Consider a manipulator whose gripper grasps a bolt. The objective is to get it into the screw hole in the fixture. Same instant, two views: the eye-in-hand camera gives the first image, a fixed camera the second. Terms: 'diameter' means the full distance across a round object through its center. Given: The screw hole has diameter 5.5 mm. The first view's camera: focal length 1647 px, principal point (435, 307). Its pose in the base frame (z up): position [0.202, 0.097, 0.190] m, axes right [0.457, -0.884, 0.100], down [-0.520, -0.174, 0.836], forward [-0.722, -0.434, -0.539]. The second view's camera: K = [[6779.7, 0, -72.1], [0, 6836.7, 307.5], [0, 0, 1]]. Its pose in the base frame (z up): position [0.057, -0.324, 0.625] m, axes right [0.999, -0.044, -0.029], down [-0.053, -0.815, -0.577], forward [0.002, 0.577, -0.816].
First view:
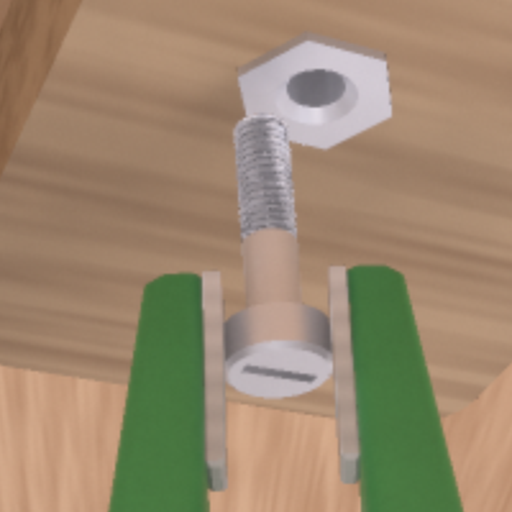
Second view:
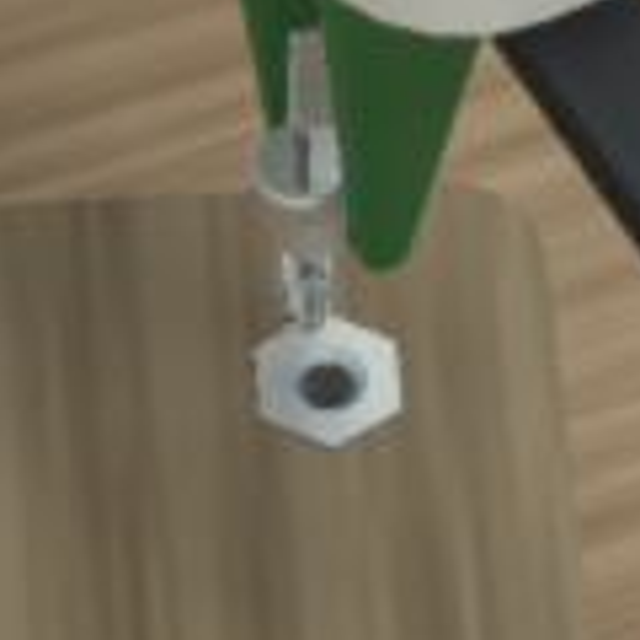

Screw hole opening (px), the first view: (316, 97)
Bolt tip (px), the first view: (260, 128)
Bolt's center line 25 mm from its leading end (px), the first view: (279, 368)
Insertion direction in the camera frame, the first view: [-0.10, -0.84, 0.54]
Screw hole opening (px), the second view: (327, 378)
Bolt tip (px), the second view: (304, 314)
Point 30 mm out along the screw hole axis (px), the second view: (333, 192)
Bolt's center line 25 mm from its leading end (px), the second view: (302, 165)
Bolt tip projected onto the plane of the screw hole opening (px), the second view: (304, 337)
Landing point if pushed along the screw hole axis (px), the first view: (259, 97)
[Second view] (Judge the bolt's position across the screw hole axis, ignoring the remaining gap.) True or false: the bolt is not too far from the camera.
False
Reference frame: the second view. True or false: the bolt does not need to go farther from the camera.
True
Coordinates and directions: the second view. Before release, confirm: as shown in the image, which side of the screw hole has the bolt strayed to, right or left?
Left
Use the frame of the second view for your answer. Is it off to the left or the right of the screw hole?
left
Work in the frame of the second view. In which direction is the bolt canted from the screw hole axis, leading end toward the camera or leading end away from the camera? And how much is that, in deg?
Away, 2°
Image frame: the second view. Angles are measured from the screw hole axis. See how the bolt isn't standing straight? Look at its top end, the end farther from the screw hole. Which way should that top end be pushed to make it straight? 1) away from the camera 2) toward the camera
1
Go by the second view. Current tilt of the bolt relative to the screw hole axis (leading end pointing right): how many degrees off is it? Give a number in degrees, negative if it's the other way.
1
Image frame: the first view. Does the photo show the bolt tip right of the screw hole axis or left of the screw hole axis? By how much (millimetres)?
Left, 5 mm
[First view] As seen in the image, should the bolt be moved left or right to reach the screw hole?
Right
